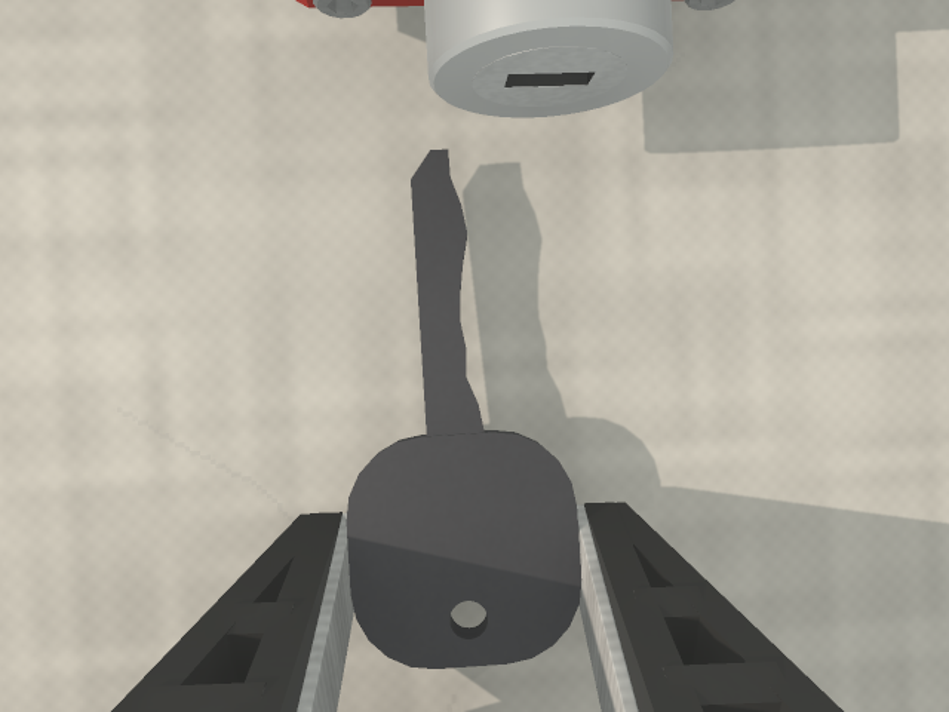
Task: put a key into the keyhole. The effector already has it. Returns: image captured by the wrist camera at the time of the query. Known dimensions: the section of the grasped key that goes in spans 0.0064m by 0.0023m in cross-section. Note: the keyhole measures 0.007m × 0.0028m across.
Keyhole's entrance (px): (549,79)
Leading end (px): (439,153)
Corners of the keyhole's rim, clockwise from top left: (508,73), (595,71), (587,84), (504,87)
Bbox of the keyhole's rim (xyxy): [504, 71, 595, 87]
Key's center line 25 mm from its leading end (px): (454,384)
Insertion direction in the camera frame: [-0.06, -1.00, -0.03]
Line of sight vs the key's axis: 72°
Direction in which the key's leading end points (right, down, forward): [-0.06, -1.00, 0.02]
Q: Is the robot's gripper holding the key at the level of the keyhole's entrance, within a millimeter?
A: Yes
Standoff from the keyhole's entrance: 0.2 mm
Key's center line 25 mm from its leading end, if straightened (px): (452,383)
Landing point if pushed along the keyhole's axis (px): (439,151)
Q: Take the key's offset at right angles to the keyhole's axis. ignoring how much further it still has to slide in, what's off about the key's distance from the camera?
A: it's too far
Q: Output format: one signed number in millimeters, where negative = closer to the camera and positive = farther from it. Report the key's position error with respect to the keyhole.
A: 18.4
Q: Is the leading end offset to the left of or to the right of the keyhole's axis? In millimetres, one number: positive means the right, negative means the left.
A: -10.5
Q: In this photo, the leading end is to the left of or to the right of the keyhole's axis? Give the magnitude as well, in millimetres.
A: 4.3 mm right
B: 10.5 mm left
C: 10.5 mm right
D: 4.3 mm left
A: B
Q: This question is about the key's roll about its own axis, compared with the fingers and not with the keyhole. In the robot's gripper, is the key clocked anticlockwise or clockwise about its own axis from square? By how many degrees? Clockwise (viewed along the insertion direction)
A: 0°
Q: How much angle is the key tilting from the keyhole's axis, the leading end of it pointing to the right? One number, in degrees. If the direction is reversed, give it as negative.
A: -1
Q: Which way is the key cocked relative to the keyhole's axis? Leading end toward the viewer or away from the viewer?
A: Away
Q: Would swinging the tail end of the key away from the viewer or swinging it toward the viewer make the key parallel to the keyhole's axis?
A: Away
